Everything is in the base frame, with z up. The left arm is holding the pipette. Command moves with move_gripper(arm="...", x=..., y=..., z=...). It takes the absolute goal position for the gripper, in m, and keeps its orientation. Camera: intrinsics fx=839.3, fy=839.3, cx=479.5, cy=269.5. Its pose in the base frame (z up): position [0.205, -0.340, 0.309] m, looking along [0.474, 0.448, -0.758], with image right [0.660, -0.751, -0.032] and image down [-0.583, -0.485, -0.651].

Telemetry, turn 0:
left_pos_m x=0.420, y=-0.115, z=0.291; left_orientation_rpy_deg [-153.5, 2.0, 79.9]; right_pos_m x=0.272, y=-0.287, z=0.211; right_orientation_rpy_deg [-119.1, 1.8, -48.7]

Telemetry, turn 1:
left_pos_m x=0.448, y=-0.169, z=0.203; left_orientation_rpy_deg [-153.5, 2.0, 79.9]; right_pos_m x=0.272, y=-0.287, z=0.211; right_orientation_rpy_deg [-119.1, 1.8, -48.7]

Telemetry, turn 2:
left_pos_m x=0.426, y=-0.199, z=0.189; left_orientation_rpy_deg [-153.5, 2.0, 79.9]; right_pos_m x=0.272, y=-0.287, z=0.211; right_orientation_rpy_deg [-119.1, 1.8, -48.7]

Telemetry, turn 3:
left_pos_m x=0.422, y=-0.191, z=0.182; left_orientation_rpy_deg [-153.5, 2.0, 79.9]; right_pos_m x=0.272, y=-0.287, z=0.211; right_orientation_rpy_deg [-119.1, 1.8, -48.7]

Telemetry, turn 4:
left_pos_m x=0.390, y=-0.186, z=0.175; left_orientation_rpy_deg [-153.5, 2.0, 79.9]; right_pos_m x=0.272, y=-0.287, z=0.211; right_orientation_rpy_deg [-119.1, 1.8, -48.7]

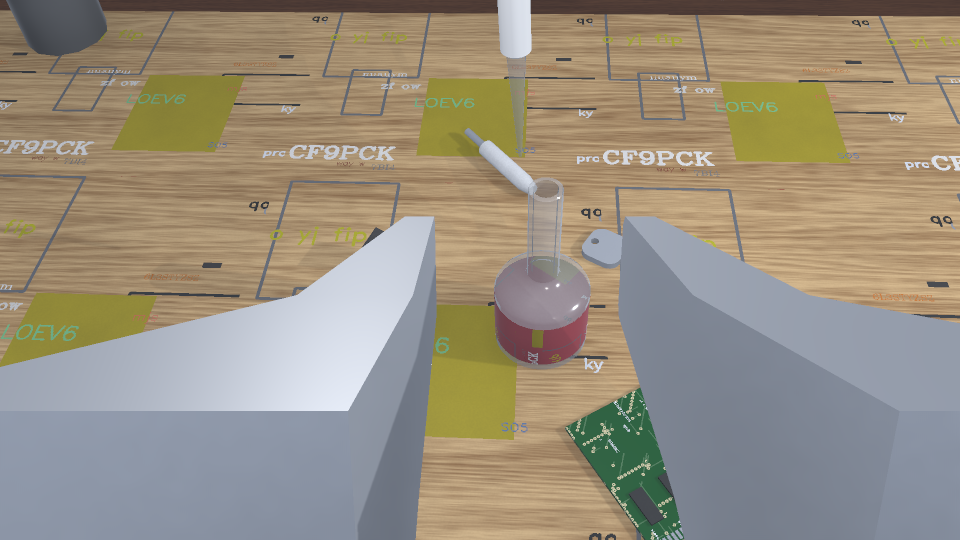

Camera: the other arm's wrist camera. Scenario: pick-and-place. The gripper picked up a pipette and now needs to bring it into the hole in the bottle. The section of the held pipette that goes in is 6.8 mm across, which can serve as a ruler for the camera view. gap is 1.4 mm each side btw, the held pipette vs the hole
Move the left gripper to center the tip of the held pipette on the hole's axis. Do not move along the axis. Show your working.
Now at x=0.390, y=-0.186, z=0.175
Move by x=-0.003, y=-0.015, z=0.000
x: 0.390 - 0.003 = 0.387
y: -0.186 - 0.015 = -0.201
z: 0.175 + 0.000 = 0.175
Final answer: move_gripper(arm="left", x=0.387, y=-0.201, z=0.175)
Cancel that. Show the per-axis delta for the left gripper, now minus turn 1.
x=-0.058, y=-0.017, z=-0.028
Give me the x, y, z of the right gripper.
x=0.272, y=-0.287, z=0.211
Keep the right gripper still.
move_gripper(arm="right", x=0.272, y=-0.287, z=0.211)
